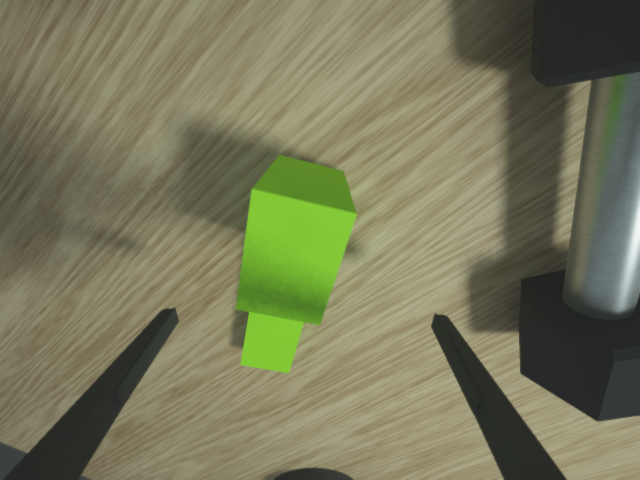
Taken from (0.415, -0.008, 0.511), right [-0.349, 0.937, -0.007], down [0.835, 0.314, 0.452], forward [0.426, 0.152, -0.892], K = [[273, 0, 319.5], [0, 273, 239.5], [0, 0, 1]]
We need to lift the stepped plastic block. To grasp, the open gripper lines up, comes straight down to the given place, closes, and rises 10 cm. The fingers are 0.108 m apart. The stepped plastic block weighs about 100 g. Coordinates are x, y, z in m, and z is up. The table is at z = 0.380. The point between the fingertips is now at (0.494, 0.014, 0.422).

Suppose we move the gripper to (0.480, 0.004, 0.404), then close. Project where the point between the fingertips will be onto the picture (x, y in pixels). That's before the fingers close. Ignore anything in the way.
(296, 260)

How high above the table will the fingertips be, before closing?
0.024 m

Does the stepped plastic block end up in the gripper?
Yes.
